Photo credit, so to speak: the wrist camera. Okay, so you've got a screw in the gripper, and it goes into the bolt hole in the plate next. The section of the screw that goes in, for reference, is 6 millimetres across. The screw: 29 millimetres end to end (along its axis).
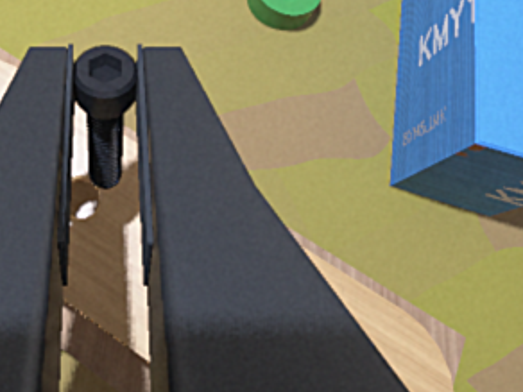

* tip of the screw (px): [105, 174]
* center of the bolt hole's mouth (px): [81, 197]
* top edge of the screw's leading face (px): [105, 158]
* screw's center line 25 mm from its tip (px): [105, 86]
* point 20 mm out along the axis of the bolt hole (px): [79, 175]
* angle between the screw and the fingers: 90 deg
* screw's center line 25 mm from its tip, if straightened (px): [108, 134]
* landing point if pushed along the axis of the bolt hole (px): [103, 196]
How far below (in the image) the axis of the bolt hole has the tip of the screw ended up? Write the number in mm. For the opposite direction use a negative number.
0
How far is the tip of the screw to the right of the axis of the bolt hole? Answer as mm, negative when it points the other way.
+4
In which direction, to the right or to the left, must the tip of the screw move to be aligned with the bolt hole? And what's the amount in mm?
left, 4 mm
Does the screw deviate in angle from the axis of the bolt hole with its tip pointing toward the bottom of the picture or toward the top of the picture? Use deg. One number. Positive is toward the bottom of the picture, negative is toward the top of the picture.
+17
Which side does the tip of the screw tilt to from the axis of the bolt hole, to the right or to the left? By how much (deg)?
right, 1 deg
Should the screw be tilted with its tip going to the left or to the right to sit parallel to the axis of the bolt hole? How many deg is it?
left, 1 deg
